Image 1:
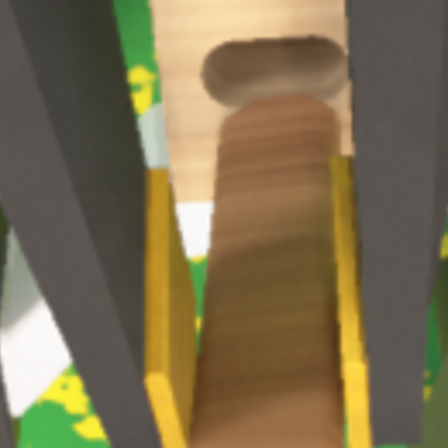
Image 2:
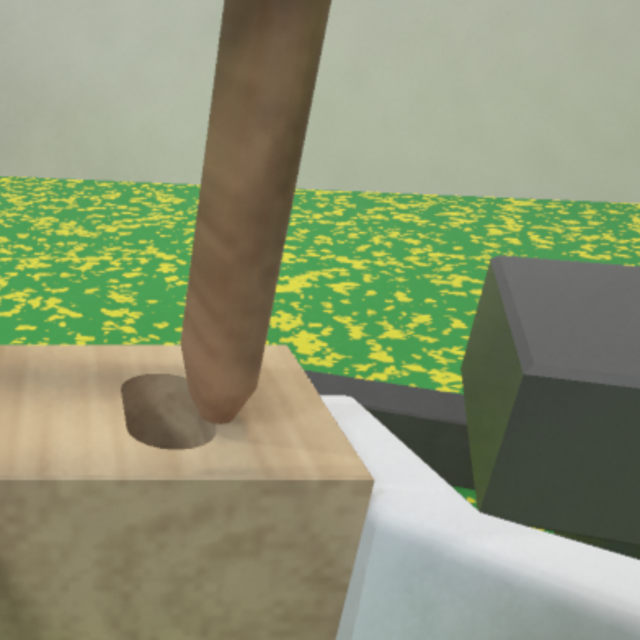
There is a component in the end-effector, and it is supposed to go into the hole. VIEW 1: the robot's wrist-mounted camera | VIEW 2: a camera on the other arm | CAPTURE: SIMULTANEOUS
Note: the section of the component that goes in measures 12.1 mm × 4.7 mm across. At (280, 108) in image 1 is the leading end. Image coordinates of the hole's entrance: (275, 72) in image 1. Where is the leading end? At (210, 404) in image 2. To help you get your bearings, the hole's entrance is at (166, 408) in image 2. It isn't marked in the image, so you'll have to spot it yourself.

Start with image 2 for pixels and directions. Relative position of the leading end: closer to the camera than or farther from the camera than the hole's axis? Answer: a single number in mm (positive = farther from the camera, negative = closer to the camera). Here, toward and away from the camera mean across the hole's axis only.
0.9
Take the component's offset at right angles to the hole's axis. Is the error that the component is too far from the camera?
Yes
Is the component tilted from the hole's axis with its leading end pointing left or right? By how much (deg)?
Left, 2°
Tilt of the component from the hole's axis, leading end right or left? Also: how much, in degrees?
Left, 2°
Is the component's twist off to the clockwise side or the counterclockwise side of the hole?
counterclockwise
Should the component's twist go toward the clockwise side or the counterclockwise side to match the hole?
clockwise
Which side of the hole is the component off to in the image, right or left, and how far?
Right, 3.9 mm
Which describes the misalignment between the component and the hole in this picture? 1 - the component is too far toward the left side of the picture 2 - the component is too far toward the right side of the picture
2
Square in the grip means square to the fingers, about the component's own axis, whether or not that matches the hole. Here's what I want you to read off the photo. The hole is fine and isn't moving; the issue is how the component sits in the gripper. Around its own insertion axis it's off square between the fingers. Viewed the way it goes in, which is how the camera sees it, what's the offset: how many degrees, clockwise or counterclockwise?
5 degrees counterclockwise
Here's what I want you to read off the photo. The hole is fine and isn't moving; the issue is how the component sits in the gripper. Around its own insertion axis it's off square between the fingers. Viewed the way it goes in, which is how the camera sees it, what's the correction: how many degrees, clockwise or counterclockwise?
5 degrees clockwise
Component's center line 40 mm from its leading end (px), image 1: (270, 346)
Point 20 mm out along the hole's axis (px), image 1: (274, 168)
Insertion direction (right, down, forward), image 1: [-0.03, -0.52, 0.86]
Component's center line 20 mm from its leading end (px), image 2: (247, 167)
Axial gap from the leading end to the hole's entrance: 0.3 mm
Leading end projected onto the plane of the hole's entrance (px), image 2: (210, 407)
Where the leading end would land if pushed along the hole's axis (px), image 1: (280, 107)
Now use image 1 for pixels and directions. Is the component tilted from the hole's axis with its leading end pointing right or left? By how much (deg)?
Right, 1°
